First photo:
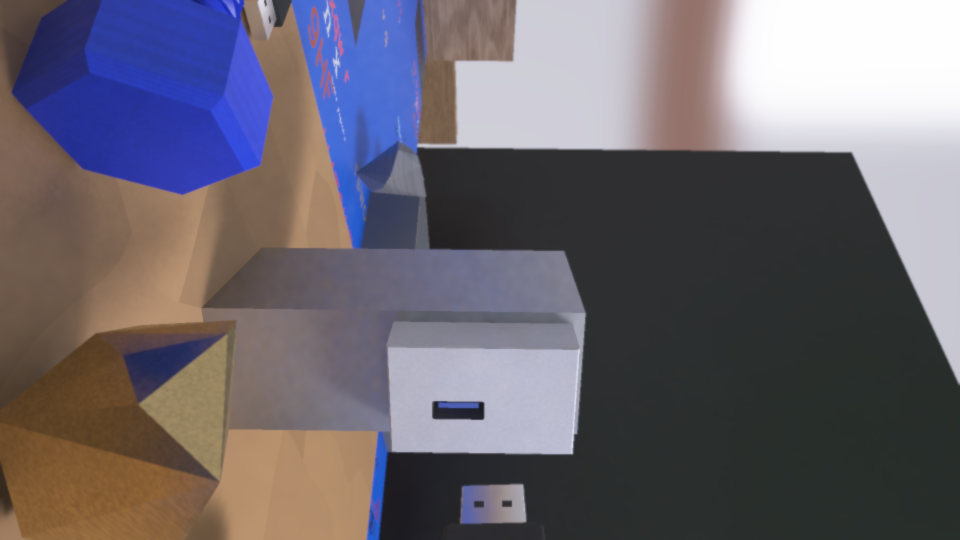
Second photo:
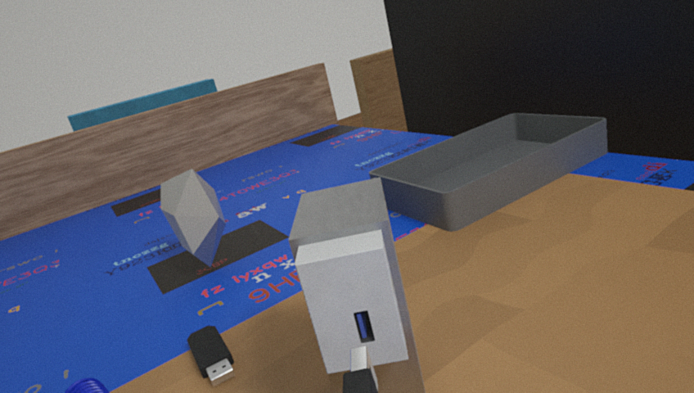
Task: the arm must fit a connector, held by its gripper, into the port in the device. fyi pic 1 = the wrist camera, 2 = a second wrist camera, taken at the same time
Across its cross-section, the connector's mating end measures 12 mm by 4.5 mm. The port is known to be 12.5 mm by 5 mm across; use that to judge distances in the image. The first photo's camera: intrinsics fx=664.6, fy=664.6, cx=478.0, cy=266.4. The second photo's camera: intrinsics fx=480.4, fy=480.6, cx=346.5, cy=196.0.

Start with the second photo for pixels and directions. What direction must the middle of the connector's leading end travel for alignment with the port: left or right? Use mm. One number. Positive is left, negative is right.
-0.5
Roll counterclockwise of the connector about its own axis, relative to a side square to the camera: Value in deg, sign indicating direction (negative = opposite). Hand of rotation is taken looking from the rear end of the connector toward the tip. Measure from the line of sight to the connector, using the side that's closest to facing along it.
13
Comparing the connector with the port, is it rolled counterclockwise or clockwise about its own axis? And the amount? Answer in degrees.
3° counterclockwise
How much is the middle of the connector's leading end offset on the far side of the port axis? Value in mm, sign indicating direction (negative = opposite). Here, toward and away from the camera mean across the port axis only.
-8.0
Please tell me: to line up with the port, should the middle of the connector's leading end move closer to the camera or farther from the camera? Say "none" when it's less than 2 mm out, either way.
farther
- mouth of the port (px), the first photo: (458, 410)
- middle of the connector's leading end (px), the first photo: (492, 493)
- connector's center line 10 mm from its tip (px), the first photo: (493, 529)
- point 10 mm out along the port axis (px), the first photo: (456, 435)
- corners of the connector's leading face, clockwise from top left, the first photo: (462, 485), (523, 483), (523, 502), (463, 503)
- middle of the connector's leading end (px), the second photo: (364, 364)
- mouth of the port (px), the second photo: (364, 327)
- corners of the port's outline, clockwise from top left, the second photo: (353, 312), (367, 310), (375, 340), (360, 343)
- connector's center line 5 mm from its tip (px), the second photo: (364, 377)
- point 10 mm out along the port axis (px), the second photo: (365, 346)
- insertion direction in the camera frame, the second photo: [0.01, -0.34, 0.94]
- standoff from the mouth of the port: 28.4 mm
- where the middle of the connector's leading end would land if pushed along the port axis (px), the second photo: (362, 306)
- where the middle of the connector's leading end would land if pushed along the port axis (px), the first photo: (491, 414)
